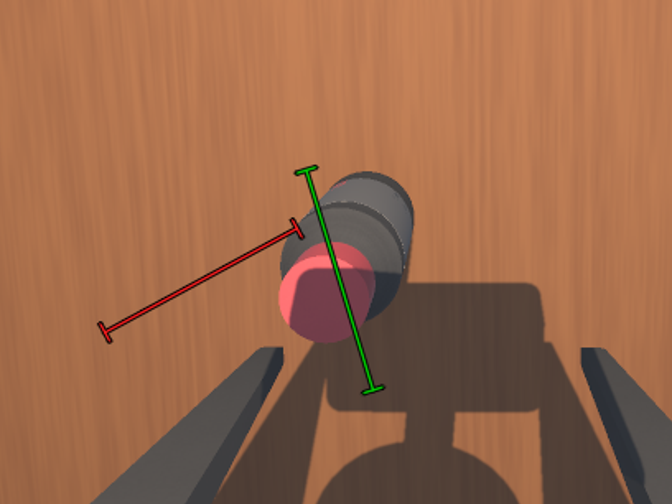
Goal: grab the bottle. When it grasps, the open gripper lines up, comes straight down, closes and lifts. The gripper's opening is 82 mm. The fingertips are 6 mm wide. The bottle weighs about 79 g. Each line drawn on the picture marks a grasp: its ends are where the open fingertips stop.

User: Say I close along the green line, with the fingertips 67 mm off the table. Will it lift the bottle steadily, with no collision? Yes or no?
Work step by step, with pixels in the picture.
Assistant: Open fingertips: (306, 170) and (373, 390)
Way in: clear.
The fingers overlap it by 23 mm from their tips.
Width at the pads: 37 mm
Once gripped, the pads press on it about 35° from head-on.
Weight: about 79 g
Center of mass: (352, 245), 1 mm horizontally from the middle of where it's gripped
The pads can hold that.
Answer: Yes
